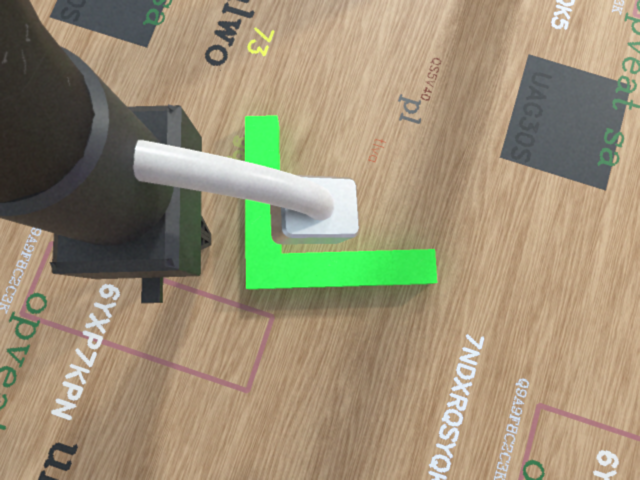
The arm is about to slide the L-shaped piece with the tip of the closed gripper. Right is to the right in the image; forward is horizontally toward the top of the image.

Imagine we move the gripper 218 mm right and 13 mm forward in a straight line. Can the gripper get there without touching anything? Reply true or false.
false
